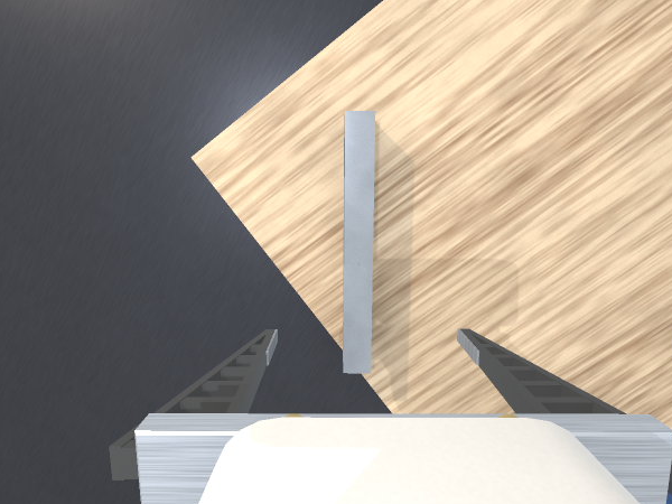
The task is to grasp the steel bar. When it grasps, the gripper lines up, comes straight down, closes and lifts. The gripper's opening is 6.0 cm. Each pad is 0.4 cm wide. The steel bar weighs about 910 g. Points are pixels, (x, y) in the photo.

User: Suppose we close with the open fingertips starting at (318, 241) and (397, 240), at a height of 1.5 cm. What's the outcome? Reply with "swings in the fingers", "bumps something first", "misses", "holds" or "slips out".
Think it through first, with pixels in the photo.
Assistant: Way in: clear.
The fingers overlap it by 1.4 cm from their tips.
Width at the pads: 2.0 cm
Once gripped, the pads press on it head-on.
Weight: about 910 g
Center of mass: (357, 245), 0.4 cm horizontally from the middle of where it's gripped
The pads can hold that.
Answer: holds
